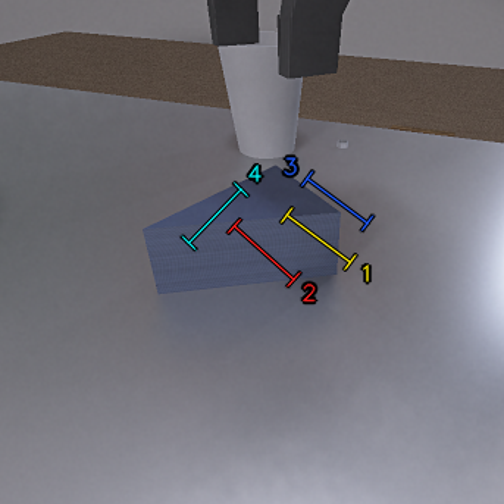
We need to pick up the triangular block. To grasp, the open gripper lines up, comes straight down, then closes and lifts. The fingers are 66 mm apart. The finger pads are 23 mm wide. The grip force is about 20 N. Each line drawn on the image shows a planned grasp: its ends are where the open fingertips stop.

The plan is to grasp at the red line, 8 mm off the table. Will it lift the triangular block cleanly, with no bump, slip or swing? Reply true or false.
true
